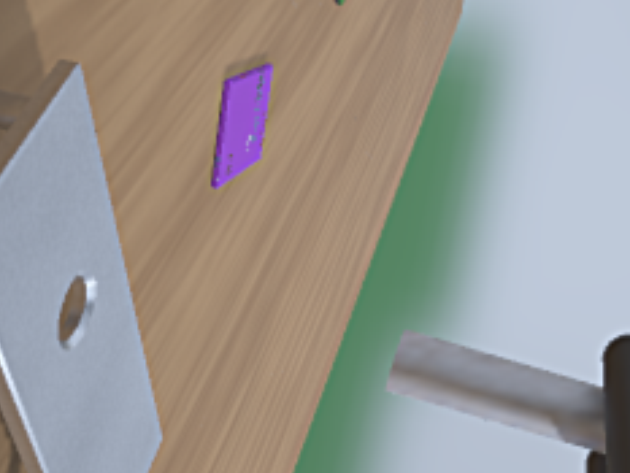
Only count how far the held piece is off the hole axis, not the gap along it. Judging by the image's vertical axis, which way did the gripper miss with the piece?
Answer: Up
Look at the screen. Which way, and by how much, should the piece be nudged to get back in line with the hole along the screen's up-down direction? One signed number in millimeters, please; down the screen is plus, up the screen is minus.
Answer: +1.2 mm
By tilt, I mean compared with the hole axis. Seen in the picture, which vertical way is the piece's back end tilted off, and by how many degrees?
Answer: Down, 5.8°
